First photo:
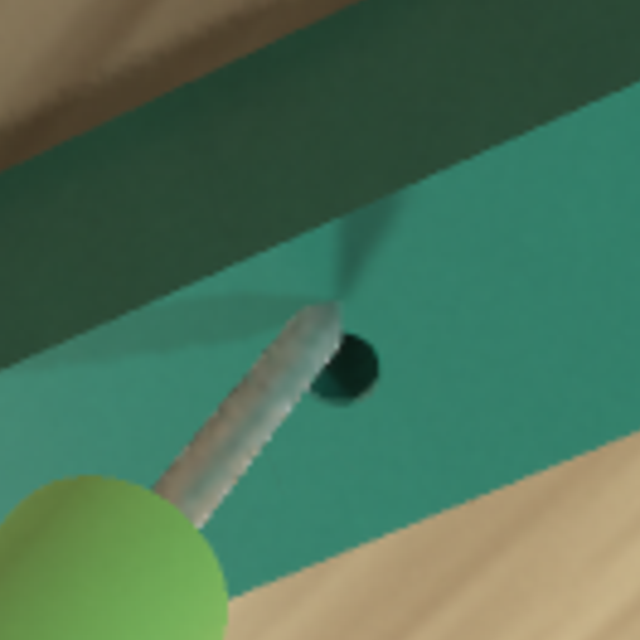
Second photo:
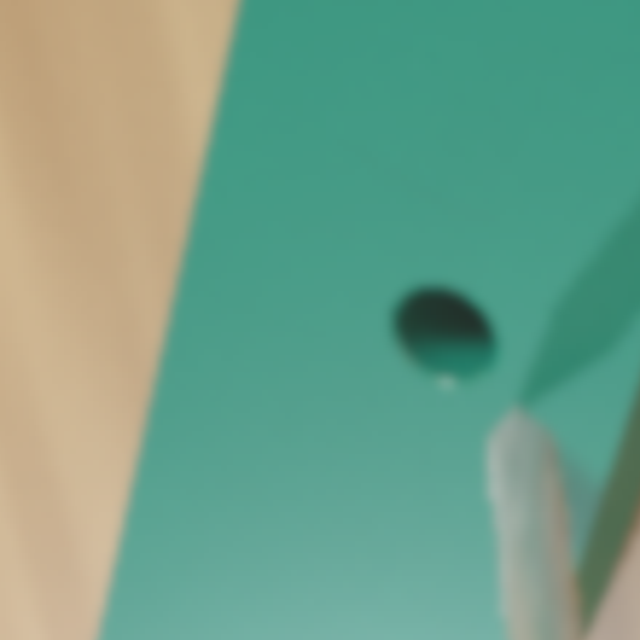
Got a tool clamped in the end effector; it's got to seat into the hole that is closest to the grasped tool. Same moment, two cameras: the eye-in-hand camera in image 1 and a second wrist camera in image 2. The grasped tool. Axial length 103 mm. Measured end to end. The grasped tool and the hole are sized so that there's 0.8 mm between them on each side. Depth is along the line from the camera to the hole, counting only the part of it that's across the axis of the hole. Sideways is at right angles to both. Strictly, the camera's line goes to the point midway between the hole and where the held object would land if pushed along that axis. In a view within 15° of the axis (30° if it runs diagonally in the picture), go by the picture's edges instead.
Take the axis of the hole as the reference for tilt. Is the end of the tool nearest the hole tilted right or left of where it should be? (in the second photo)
left
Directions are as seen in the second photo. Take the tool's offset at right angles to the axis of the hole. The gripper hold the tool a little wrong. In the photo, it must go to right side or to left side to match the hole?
Left side
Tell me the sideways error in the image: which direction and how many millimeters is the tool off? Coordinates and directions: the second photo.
Right, 4.6 mm
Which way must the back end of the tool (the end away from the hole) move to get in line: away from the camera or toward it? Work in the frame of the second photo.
Away from the camera
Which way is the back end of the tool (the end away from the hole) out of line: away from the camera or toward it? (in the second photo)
Toward it
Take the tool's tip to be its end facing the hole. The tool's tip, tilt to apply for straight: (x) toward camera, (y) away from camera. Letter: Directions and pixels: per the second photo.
x
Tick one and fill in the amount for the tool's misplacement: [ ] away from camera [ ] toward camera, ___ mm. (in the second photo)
Away from camera, 1.2 mm
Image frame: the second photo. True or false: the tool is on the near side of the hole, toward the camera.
False
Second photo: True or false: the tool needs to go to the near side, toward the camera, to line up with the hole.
True
